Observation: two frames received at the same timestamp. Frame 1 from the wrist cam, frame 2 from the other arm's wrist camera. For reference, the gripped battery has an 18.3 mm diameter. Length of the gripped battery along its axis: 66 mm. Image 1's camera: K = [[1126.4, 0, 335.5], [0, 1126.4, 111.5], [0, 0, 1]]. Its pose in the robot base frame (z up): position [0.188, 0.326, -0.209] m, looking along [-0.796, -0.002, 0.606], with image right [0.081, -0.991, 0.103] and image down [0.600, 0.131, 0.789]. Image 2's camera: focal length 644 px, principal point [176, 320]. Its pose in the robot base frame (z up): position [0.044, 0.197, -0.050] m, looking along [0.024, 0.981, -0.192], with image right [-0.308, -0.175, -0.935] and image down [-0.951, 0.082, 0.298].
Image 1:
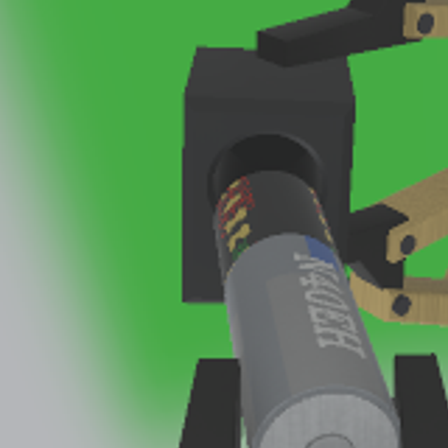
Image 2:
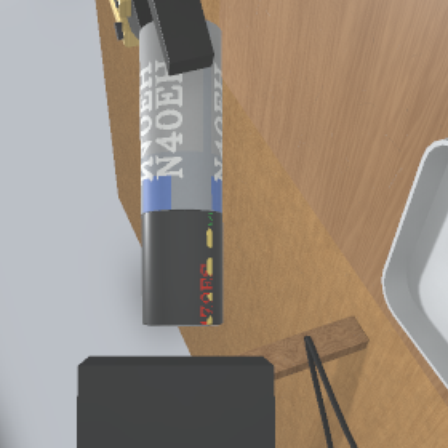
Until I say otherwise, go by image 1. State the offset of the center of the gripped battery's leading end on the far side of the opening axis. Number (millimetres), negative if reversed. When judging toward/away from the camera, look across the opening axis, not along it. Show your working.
Image 1: tip at [268, 219], opening at [267, 186]
Image 2: tip at [182, 324], opening at [195, 357]
Let g be the gap along the axis, d the offset away from image 1's camera, and s the offset to the right in image 1
s ≈ 0.3 mm
In image 1 it looks 5.5 mm out along the axis: 0.39 g + 0.92 d = 5.5
In image 2 it looks 7.4 mm out along the axis: 1.0 g + 0.02 s = 7.4
Solving: g = 7.4 mm, d = 2.8 mm
So: 2.8
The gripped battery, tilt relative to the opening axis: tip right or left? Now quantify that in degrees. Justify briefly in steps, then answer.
Tip at [268, 219]
50 mm back along its center line: [310, 383]
If it were straight, that would be at [263, 381]
The difference has a component of 47.0 px right
At about 7.8 px/mm, that's 47.0 / 7.8 = 6.0 mm
Its back end leans asin(6.0 / 50) = 7° that way, so its tip points left
So: Left, 7°
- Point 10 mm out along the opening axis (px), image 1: [266, 209]
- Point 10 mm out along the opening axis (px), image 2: [195, 313]
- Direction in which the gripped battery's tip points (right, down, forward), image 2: [0.01, 1.00, 0.04]
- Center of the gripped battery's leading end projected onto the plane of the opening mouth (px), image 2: [182, 357]
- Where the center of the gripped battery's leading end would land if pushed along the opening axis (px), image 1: [268, 202]
